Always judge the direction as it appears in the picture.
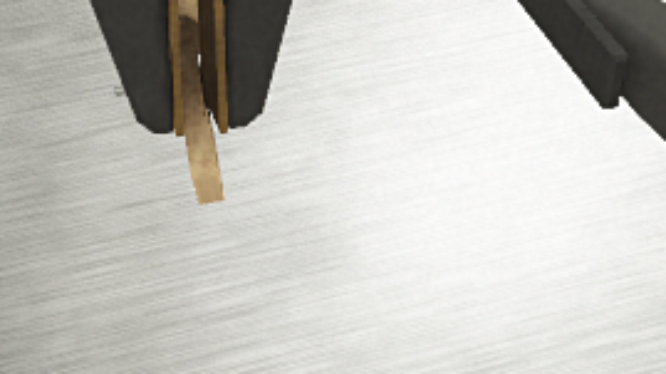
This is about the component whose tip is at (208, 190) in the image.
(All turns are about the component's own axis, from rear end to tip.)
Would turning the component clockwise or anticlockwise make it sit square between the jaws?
Clockwise
